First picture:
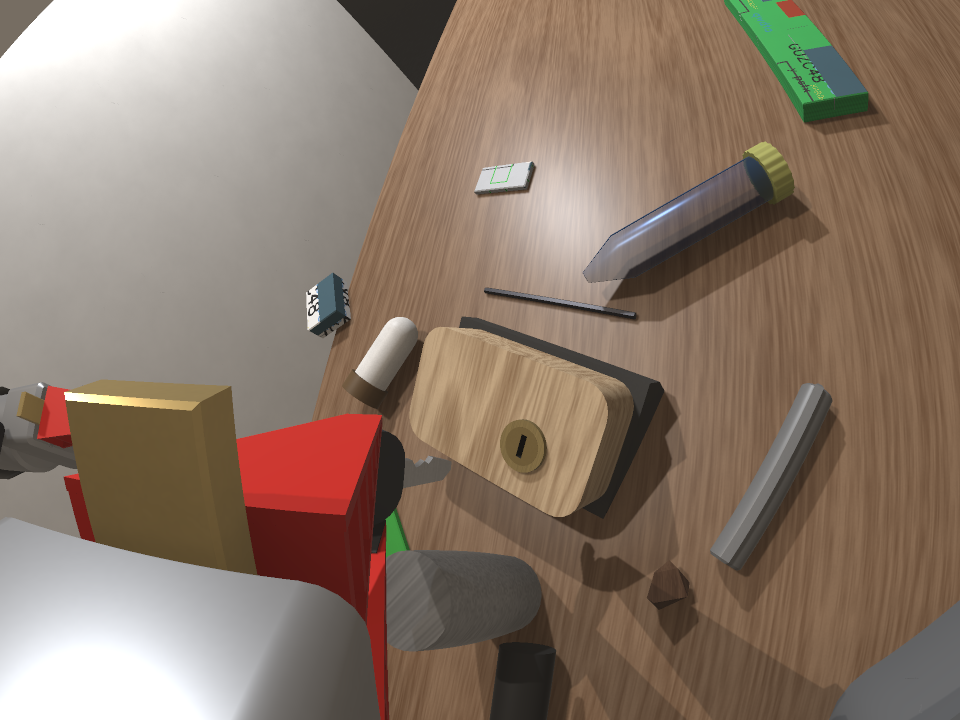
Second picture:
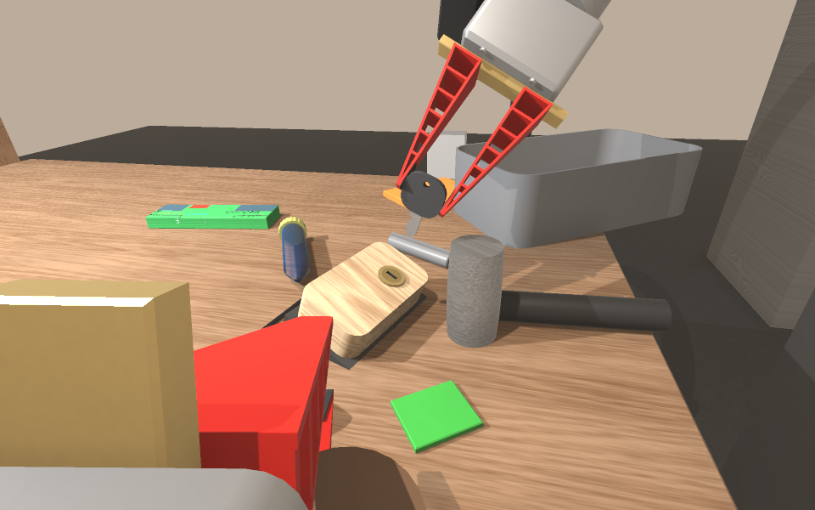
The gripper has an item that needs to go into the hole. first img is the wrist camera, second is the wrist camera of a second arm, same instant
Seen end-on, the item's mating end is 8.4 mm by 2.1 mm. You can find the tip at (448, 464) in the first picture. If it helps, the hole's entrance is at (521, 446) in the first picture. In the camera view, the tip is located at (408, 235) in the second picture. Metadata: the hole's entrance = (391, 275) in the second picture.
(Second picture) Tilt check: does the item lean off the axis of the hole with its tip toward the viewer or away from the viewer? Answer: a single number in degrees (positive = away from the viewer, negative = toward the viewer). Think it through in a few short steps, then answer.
If it were straight, the item would be seen about 55° from end-on
It's seen about 53° from end-on
Its back end leans 55 - 53 = 2° toward the viewer, so its tip points away from the viewer
Final answer: 2
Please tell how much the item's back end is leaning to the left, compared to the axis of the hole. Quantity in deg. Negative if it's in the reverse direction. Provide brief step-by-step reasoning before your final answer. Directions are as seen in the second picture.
Tip at (408, 235)
30 mm back along its center line: (422, 198)
If it were straight, that would be at (423, 198)
The difference has a component of 1.4 px to the left
At about 1.65 px/mm, that's 1.4 / 1.65 = 0.8 mm
Its back end leans asin(0.8 / 30) = 2° that way, so its tip points to the right
Final answer: 2
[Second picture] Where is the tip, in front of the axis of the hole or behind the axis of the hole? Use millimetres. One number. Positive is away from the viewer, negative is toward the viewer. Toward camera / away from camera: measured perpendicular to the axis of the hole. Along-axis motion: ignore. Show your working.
The second picture: tip at (408, 235), hole at (391, 275)
The first picture: tip at (448, 464), hole at (521, 446)
Let g be the gap along the axis, d the offset away from the second picture's camera, and s the offset to the right in the second picture
s ≈ 0.2 mm
In the second picture it looks 28.0 mm out along the axis: 0.75 g + 0.66 d = 28.0
In the first picture it looks 22.9 mm out along the axis: 0.59 g - 0.78 d + 0.2 s = 22.9
Solving: g = 37.9 mm, d = -0.6 mm
Final answer: -0.6
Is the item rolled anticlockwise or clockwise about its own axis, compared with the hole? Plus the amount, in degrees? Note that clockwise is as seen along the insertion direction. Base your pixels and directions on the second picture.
Anticlockwise, 10 degrees
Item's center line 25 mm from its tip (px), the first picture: (383, 476)
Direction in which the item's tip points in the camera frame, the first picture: [0.68, 0.02, 0.73]
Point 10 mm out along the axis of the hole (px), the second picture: (395, 265)
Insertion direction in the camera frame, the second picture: [-0.31, 0.73, 0.61]
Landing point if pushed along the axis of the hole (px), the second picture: (391, 275)
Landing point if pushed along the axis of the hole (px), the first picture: (519, 446)
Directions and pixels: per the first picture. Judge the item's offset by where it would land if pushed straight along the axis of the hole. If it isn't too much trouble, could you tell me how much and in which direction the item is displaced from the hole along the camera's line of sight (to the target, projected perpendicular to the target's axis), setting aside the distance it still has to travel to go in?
0.8 mm away from the camera
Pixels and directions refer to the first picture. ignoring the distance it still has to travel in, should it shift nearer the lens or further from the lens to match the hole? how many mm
nearer the lens, 0.8 mm
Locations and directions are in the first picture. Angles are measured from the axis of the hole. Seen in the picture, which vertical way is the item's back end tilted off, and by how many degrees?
Up, 2°
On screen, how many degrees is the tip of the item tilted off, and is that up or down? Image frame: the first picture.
2°, down
